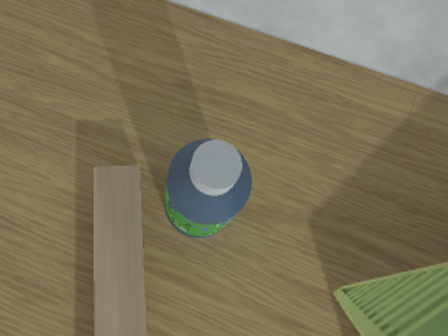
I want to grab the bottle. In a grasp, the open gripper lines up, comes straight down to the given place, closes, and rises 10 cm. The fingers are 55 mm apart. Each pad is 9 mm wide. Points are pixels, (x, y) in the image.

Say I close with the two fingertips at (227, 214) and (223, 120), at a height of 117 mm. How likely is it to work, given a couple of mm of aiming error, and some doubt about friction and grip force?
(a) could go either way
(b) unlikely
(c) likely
c
